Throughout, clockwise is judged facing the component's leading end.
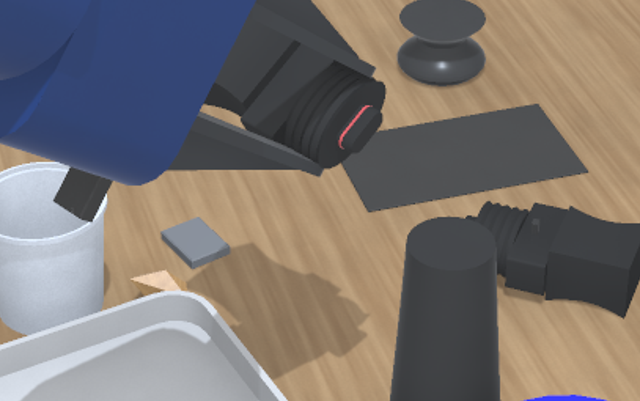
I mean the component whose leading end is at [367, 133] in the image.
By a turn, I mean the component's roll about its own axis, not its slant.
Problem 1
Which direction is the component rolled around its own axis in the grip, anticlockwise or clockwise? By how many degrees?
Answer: 21° clockwise
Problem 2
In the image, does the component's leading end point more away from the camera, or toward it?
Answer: toward
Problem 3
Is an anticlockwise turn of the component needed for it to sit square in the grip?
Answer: yes
